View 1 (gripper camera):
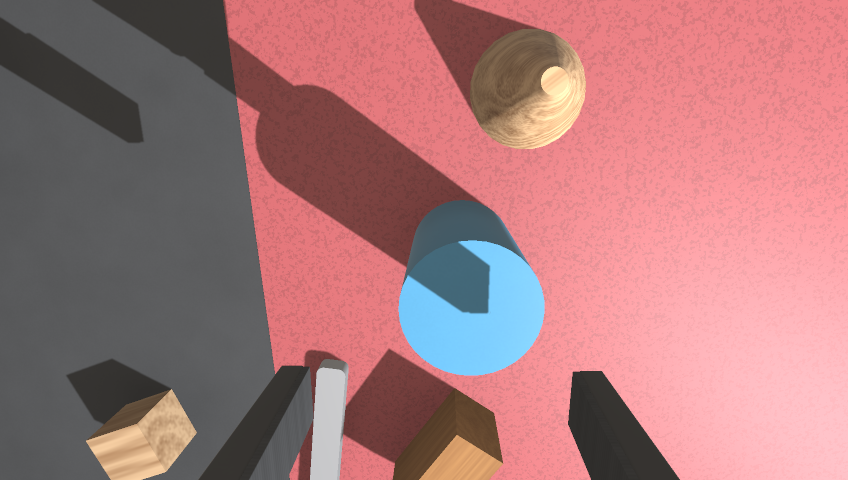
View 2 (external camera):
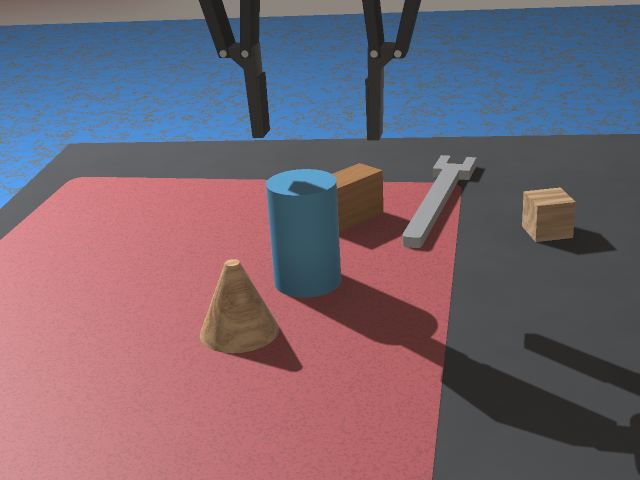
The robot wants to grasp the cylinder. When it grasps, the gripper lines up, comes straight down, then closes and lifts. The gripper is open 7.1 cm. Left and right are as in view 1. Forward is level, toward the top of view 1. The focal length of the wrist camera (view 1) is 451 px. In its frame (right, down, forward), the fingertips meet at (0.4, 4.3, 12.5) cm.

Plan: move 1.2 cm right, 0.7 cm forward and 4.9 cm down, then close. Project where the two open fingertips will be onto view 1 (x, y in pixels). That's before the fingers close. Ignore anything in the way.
(377, 303) and (567, 305)

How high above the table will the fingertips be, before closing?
5.7 cm

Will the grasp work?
Yes.

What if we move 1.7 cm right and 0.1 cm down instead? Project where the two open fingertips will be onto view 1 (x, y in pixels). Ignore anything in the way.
(373, 390) and (631, 396)

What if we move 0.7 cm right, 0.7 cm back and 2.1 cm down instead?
(353, 375) and (571, 379)
